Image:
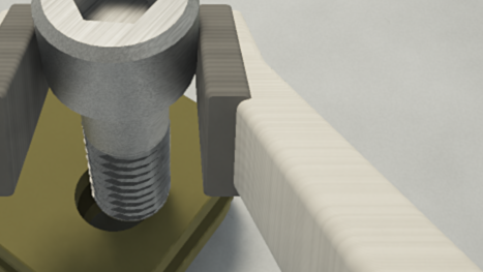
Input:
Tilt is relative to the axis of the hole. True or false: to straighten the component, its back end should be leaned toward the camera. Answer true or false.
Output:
true
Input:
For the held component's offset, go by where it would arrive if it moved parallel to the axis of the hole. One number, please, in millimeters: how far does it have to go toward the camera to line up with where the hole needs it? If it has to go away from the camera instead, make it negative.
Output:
-1.0 mm
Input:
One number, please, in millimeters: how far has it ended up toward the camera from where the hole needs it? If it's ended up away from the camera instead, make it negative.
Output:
+1.0 mm
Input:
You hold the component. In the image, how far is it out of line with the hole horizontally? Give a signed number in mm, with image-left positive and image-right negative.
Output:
-4.3 mm
